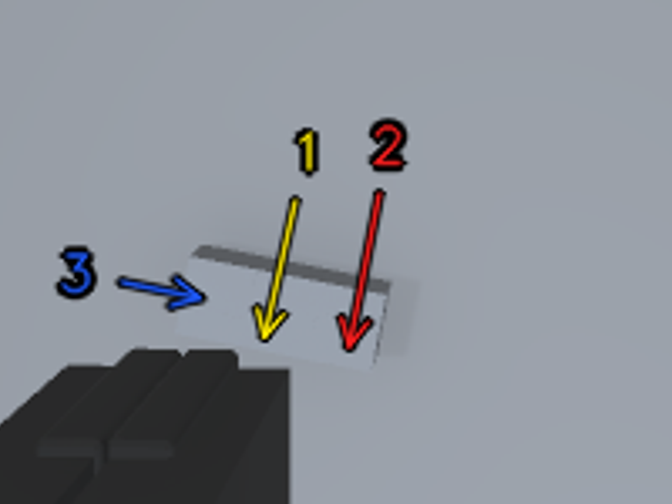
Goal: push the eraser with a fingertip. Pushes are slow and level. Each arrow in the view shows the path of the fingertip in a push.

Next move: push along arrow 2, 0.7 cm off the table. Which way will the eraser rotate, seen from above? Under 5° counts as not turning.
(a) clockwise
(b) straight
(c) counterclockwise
a
